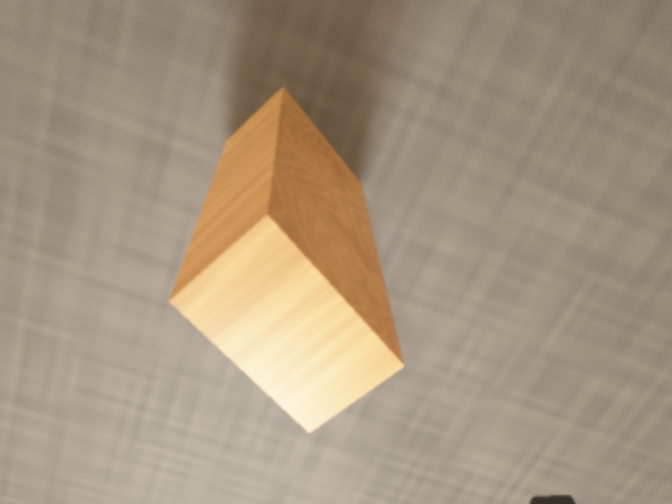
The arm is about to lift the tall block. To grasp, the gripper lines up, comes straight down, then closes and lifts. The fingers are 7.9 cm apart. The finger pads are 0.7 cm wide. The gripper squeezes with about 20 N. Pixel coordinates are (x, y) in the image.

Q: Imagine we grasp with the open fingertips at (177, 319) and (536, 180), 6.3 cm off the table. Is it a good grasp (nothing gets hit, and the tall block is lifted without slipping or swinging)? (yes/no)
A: yes
